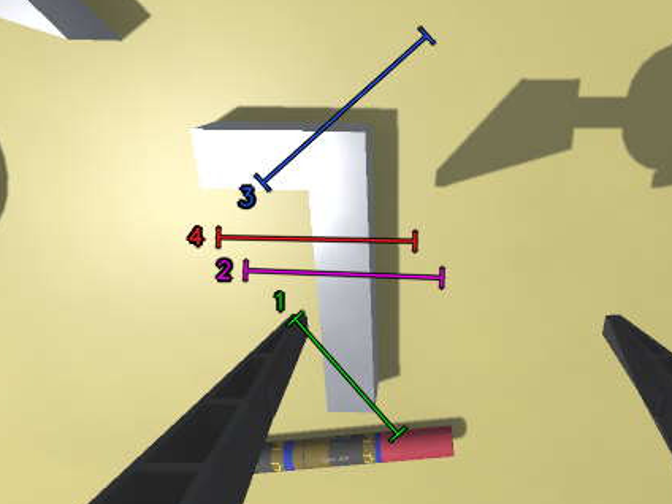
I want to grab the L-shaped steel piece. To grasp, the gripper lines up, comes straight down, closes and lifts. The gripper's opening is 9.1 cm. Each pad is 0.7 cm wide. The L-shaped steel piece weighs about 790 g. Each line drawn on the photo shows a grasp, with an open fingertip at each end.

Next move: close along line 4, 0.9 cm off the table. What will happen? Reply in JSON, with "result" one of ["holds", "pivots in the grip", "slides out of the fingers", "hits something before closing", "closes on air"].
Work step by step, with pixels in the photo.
Open fingertips: [218, 237] and [415, 241]
Way in: clear.
The fingers overlap it by 1.3 cm from their tips.
Width at the pads: 2.4 cm
Once gripped, the pads press on it head-on.
Weight: about 790 g
Center of mass: [328, 251], 1.1 cm horizontally from the middle of where it's gripped
The pads can hold that.
Answer: {"result": "holds"}
